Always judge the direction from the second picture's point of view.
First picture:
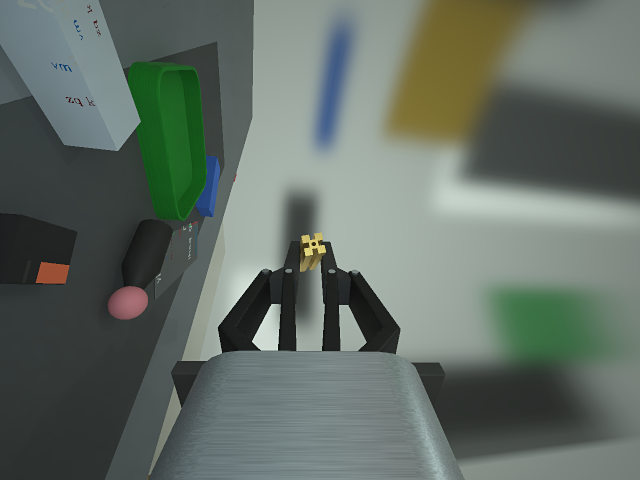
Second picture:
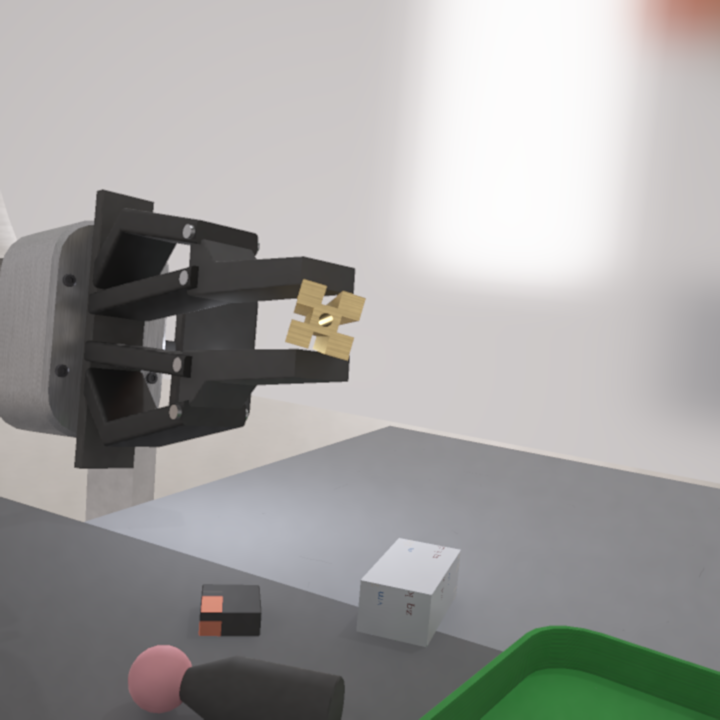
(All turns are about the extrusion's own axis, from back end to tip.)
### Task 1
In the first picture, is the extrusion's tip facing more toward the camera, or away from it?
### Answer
Away

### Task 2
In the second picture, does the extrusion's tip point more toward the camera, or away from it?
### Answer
Toward

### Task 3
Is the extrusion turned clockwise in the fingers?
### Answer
Yes

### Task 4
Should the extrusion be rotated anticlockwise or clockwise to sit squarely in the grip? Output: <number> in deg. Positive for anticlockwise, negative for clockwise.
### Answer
12
